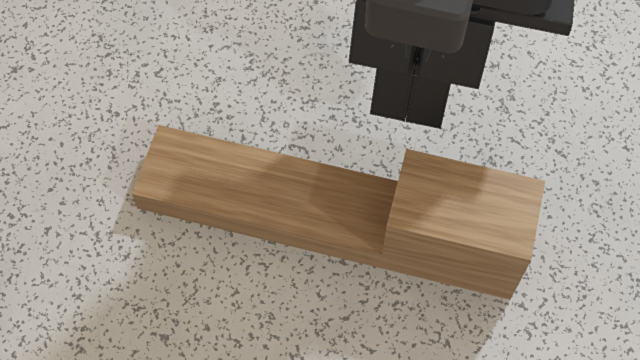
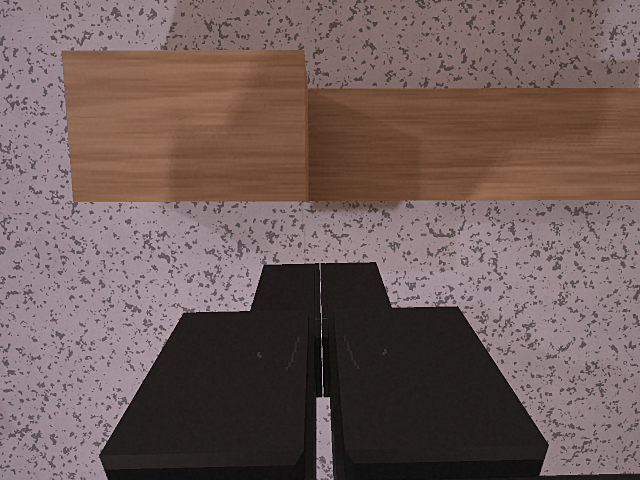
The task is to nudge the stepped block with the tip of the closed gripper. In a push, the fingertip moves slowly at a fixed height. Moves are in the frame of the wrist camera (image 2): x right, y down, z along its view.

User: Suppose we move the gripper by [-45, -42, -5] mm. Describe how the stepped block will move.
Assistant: It slides, and turns clockwise by about 15° (seen from above).

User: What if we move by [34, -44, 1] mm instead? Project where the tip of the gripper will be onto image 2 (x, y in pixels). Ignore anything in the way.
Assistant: [438, 132]

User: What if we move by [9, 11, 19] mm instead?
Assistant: [348, 312]

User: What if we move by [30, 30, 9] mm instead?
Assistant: [417, 382]

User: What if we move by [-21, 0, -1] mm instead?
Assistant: [245, 288]
